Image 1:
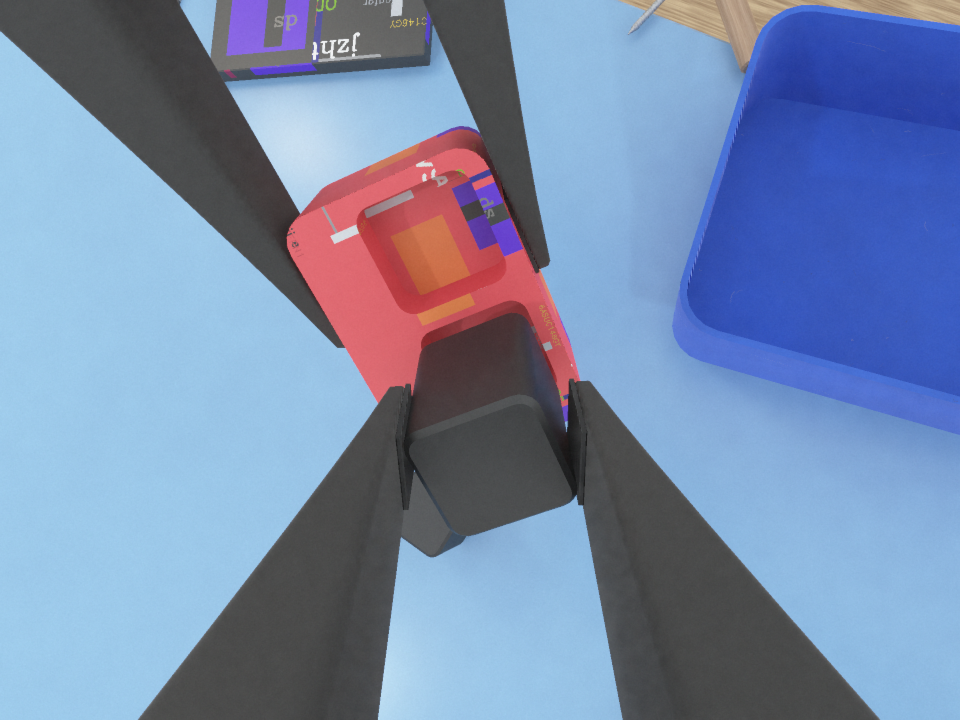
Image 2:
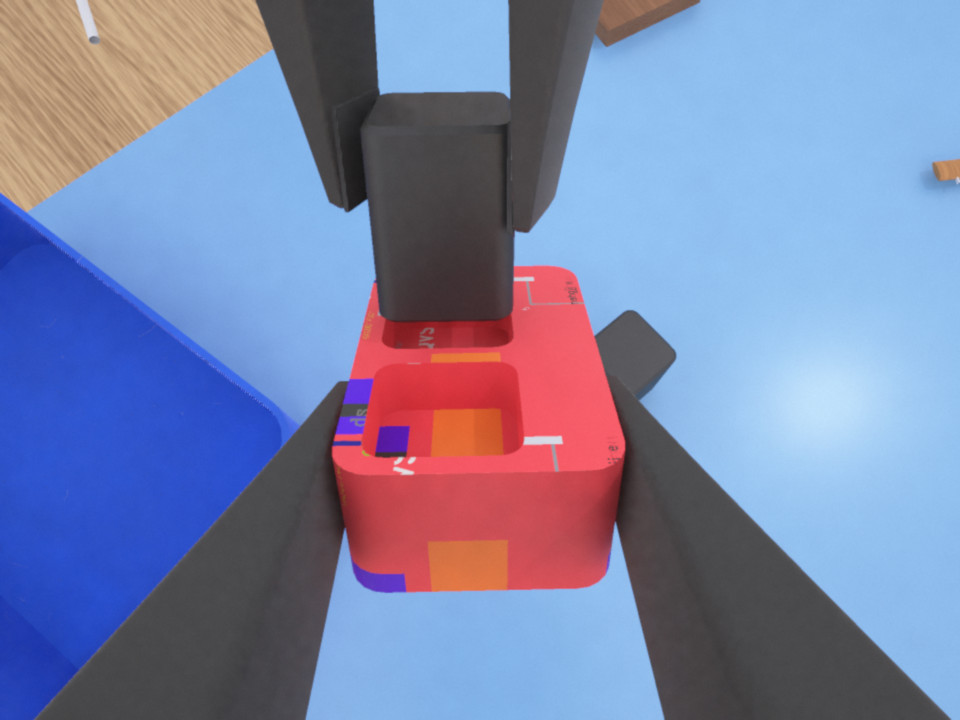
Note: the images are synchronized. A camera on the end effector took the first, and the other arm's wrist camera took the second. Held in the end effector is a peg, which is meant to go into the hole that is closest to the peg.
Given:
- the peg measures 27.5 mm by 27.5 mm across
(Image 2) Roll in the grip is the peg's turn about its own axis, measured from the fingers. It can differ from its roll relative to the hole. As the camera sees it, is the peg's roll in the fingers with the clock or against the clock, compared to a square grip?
against the clock
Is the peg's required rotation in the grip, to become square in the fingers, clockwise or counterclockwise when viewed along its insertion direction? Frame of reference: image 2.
Clockwise
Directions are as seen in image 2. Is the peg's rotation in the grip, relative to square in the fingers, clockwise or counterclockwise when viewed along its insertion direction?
Counterclockwise
